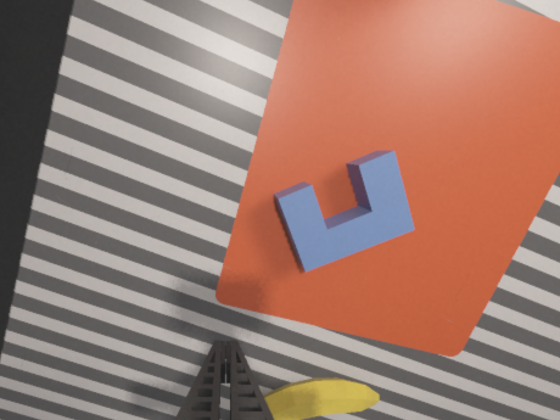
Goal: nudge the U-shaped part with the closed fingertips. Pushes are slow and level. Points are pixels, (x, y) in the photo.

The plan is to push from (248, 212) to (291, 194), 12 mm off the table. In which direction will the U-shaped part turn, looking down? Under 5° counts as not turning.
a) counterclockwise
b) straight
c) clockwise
c

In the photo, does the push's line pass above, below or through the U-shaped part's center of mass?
Above it

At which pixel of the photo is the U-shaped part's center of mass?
(343, 215)

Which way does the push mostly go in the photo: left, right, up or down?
right
